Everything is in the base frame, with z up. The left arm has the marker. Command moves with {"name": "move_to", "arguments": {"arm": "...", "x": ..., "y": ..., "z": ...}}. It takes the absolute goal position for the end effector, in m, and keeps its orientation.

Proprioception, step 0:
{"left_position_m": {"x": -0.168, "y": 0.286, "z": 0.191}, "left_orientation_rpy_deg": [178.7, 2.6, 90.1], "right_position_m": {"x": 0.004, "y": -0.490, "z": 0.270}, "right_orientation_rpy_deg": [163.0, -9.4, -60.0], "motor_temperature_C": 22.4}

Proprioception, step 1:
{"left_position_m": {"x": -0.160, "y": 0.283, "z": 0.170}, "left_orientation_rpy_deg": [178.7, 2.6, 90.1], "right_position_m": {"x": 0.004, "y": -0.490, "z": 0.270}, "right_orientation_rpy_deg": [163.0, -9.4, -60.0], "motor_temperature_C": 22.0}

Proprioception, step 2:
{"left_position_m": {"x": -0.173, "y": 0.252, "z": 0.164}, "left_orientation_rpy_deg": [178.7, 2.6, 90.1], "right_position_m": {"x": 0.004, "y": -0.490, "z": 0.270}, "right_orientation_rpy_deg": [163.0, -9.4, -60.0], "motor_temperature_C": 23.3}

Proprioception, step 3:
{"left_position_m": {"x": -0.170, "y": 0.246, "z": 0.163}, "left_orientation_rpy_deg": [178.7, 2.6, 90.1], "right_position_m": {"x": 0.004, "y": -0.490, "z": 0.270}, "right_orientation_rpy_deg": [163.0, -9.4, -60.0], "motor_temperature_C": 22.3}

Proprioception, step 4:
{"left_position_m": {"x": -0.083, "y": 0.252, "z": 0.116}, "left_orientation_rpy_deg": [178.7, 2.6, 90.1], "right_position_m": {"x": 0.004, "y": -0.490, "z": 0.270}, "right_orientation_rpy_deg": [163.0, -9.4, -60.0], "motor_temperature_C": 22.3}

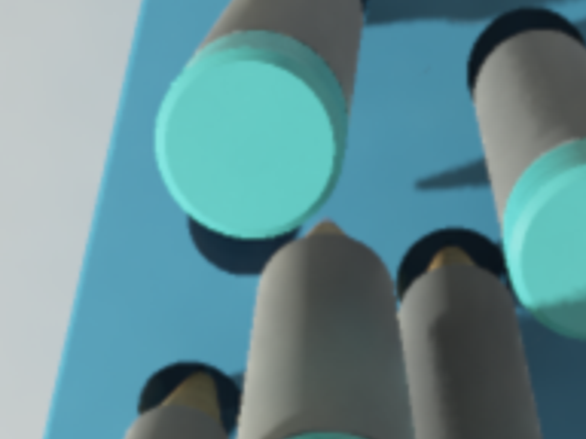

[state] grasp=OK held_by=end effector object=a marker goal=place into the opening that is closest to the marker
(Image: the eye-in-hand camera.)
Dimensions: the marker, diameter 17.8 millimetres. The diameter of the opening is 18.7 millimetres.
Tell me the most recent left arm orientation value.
[178.7, 2.6, 90.1]
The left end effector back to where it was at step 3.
{"name": "move_to", "arguments": {"arm": "left", "x": -0.170, "y": 0.246, "z": 0.163}}
